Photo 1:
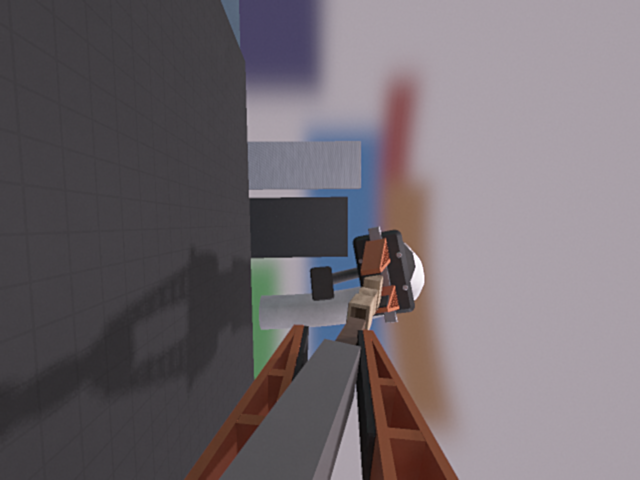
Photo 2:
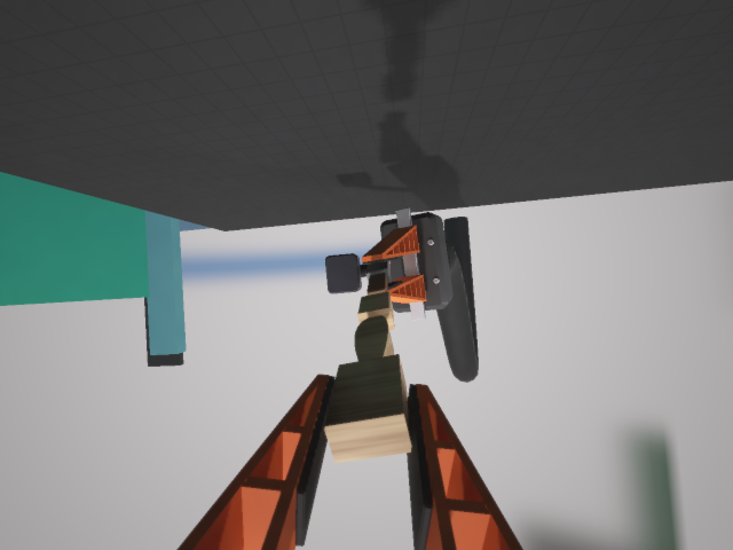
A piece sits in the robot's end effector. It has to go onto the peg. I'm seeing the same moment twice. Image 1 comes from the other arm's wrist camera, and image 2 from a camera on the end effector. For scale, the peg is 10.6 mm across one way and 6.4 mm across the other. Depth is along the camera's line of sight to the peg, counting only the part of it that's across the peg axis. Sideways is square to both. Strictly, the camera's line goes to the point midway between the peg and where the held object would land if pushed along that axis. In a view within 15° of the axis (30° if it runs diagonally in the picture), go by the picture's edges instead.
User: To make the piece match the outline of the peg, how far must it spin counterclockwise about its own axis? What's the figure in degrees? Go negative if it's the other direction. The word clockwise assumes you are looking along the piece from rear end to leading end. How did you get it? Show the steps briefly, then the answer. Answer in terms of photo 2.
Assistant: Across its leading end, its midline runs from (363, 306) to (391, 300)
Matched to the peg, that would run from (363, 306) to (391, 300)
So it's rolled about 0°
Answer: 0

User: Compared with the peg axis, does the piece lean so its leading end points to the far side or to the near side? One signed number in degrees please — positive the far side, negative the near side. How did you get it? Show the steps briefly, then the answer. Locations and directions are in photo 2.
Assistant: If it were straight, the piece would be seen about 21° from end-on
It's seen about 21° from end-on
Its rear end leans 21 - 21 = 0°
Answer: 0

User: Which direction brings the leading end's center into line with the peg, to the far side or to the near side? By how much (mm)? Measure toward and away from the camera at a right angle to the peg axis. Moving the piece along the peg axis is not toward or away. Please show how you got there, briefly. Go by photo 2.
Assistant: Photo 2: leading end at (377, 303), peg at (377, 295)
Photo 1: leading end at (357, 319), peg at (356, 330)
Let g be the gap along the axis, d the offset away from photo 2's camera, and s the offset to the right in photo 2
s ≈ 0.3 mm
In photo 2 it looks 4.0 mm out along the axis: 0.34 g + 0.94 d = 4.0
In photo 1 it looks -1.7 mm across the axis (right is positive): 0.83 d + 0.56 s = -1.7
Solving: g = 18.0 mm, d = -2.3 mm
Answer: 2.3 mm to the far side

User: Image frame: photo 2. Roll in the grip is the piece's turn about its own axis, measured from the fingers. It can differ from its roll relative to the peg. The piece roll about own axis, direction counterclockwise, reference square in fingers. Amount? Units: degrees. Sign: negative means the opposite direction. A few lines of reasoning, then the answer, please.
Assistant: Across its leading end, its midline runs from (363, 306) to (391, 300)
Square in the fingers, that would run from (362, 302) to (391, 304)
So it's rolled about 18° counterclockwise
Answer: 18

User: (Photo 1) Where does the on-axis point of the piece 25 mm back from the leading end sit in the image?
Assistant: (364, 307)

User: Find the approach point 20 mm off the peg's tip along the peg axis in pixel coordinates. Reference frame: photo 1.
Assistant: (362, 317)

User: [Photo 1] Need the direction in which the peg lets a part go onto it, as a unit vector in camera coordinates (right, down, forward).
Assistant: [-0.27, 0.01, -0.96]

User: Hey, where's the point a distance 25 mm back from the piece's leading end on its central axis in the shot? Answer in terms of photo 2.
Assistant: (375, 324)

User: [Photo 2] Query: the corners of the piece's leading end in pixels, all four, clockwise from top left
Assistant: (360, 296), (389, 290), (393, 310), (365, 315)

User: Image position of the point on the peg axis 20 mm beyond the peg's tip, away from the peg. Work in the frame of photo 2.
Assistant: (376, 309)

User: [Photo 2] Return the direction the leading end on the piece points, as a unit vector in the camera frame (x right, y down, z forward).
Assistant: [0.06, -0.28, 0.96]

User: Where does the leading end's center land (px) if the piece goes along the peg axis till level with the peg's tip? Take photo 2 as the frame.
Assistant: (378, 291)

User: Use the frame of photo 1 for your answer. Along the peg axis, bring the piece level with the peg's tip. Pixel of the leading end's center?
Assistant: (351, 331)

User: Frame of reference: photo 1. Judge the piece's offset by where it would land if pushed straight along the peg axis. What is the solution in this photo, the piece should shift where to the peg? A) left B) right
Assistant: B

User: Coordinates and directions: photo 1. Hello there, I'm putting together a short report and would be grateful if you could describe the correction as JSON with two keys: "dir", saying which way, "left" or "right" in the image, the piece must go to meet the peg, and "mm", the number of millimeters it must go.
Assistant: {"dir": "right", "mm": 1.7}

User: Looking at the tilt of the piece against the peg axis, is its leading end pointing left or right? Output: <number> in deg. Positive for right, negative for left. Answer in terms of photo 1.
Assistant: 0

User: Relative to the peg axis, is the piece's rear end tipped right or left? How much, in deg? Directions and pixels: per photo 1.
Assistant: 0 degrees
